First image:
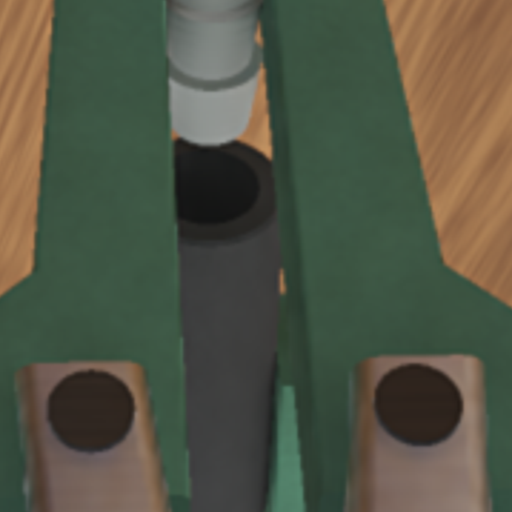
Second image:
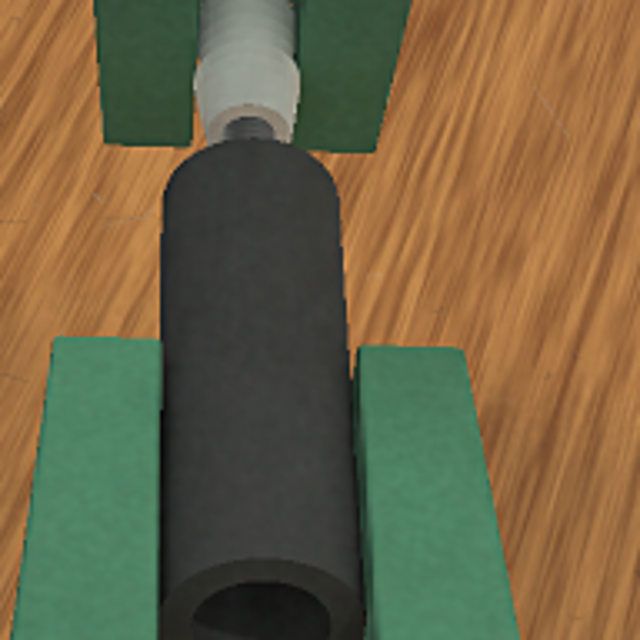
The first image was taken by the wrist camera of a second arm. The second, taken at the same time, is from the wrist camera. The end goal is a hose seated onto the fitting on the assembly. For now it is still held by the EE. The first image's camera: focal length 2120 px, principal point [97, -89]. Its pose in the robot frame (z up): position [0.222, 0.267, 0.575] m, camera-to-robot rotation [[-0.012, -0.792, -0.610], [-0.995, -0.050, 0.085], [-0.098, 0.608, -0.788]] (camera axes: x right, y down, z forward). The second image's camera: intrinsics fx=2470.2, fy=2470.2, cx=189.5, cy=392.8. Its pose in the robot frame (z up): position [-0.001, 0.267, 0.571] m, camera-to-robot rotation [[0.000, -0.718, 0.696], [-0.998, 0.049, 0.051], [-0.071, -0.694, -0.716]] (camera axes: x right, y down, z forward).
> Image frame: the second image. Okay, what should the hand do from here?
It's lined up and straight, so slide it straight on.
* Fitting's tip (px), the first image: [208, 116]
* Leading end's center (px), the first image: [206, 186]
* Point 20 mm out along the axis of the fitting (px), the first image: [202, 315]
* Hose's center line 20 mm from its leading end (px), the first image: [201, 374]
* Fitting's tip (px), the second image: [248, 137]
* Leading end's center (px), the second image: [250, 203]
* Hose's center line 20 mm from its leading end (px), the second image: [256, 434]
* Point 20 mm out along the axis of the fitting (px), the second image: [254, 355]
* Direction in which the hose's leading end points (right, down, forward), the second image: [0.00, -0.71, 0.70]
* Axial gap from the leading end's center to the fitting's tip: 6.5 mm
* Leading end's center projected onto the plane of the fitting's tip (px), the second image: [248, 136]
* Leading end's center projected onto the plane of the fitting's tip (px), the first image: [208, 117]
